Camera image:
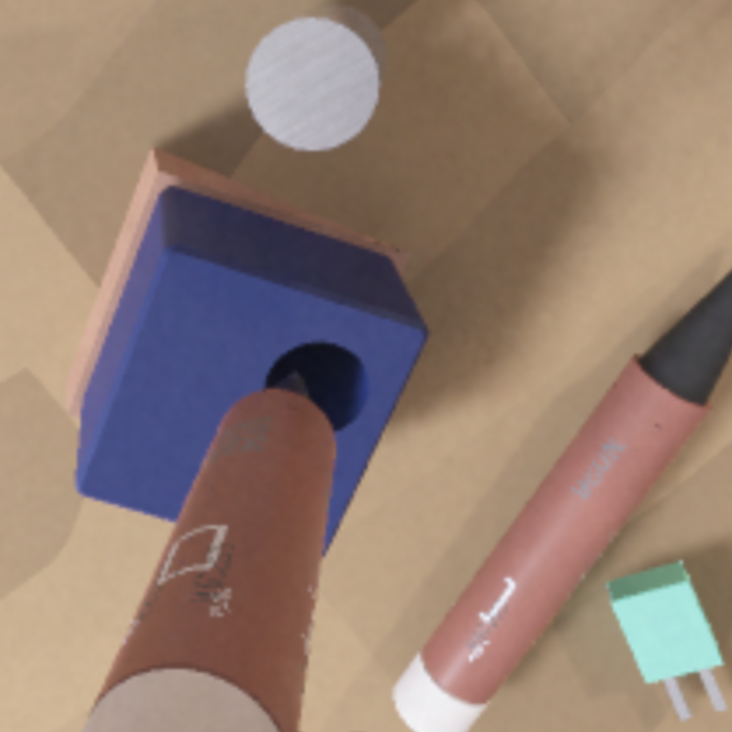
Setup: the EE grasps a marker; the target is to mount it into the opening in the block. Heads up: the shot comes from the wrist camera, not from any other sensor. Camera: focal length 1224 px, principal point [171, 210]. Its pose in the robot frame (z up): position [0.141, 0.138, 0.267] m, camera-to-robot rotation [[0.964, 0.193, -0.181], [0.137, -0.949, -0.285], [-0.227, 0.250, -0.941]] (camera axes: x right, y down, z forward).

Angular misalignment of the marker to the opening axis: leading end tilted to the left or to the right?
Right
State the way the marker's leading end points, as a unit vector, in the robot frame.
[-0.03, -0.13, -0.99]
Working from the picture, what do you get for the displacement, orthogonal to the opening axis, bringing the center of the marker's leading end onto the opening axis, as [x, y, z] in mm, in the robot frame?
[6.6, -7.8, -2.3]
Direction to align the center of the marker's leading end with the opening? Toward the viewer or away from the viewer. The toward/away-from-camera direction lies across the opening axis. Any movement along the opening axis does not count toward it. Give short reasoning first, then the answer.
Leading end at [295, 378], opening at [316, 389]
Gap along the axis ≈ 11.3 mm
Pushed straight in, it lands at [288, 350]
Its miss has a component of 44.5 px toward the viewer
Scale that way ≈ 4.48 px/mm
Offset = 44.5 / 4.48 = 9.9 mm
Answer: Away
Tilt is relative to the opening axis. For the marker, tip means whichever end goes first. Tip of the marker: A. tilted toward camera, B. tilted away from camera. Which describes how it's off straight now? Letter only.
B
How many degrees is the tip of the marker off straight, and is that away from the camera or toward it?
15°, away from the camera
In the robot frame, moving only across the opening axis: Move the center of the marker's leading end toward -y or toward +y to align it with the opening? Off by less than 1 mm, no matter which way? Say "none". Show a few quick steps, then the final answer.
Move to the right ≈ 3.3 mm, along [0.89, 0.40, -0.22]
Move away from the viewer ≈ 9.9 mm, along [0.37, -0.92, -0.15]
y: 3.3 × 0.4 + 9.9 × -0.92 = -7.8 mm
Answer: -y
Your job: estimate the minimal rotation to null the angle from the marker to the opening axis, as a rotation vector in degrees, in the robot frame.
[11, 13, -2]
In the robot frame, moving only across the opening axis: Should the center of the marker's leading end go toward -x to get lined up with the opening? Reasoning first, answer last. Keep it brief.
Move to the right ≈ 3.3 mm, along [0.89, 0.40, -0.22]
Move away from the viewer ≈ 9.9 mm, along [0.37, -0.92, -0.15]
x: 3.3 × 0.89 + 9.9 × 0.37 = 6.6 mm
Answer: No
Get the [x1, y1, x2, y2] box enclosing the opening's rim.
[263, 341, 369, 436]
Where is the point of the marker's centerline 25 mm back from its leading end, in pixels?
[284, 417]
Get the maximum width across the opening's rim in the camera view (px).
107
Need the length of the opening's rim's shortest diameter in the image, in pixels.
93
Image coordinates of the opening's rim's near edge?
[304, 343]
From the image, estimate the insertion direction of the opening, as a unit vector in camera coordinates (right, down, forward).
[-0.03, -0.34, 0.94]
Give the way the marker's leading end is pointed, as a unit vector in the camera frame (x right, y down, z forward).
[0.17, -0.13, 0.98]
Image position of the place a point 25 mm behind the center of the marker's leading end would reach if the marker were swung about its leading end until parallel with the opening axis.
[313, 448]
